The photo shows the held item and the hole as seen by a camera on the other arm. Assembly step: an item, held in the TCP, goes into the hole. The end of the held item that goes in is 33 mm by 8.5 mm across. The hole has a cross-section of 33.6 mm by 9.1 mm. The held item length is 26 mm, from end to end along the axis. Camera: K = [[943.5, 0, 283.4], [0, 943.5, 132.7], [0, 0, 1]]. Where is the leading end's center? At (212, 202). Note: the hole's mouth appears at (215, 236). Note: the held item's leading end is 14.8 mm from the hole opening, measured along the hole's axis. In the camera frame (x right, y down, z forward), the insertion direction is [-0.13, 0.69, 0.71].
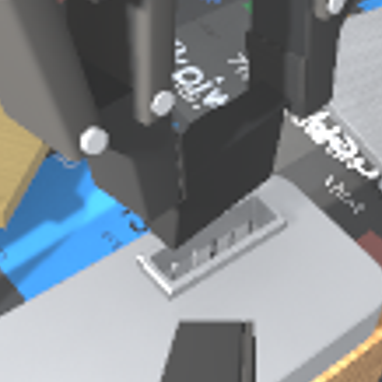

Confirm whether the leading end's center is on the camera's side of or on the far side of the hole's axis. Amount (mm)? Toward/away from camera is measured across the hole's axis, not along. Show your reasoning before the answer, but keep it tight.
Leading end at (212, 202), hole at (215, 236)
Gap along the axis ≈ 14.8 mm
Pushed straight in, it lands at (207, 240)
Its miss has a component of 4.9 px towards the camera
Scale that way ≈ 3.27 px/mm
Offset = 4.9 / 3.27 = 1.5 mm
Answer: camera's side, 1.5 mm

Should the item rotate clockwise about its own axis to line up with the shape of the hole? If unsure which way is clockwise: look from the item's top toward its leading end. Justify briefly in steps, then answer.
Across its leading end, its midline runs from (199, 191) to (225, 213)
Matched to the hole, that would run from (200, 190) to (223, 214)
So it's rolled about 7° counterclockwise
Answer: yes

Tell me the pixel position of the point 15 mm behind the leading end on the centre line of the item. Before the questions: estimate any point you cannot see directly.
(218, 160)

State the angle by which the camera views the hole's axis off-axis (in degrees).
38 degrees

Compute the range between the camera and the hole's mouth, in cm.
23.3 cm

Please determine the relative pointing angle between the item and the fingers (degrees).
12 degrees

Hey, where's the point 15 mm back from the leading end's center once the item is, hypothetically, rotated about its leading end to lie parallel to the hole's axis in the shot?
(217, 158)
